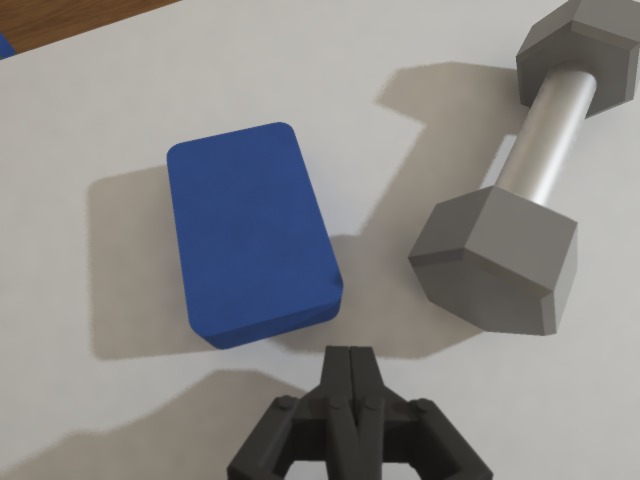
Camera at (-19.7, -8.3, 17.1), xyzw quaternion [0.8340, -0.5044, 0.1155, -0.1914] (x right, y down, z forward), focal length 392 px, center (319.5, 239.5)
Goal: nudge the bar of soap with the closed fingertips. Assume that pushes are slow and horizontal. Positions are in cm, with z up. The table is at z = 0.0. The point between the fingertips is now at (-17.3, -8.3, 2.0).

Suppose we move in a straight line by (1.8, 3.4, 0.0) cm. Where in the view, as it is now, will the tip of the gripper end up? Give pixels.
(293, 284)

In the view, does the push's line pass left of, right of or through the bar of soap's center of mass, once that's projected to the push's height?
Through it

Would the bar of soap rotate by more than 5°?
No

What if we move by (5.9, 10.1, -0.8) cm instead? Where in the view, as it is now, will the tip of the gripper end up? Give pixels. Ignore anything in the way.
(217, 161)

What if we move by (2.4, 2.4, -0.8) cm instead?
(322, 289)

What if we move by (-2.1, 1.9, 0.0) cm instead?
(274, 394)

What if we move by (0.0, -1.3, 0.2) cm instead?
(381, 382)

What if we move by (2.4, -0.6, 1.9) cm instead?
(398, 303)

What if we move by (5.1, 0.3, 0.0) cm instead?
(394, 251)
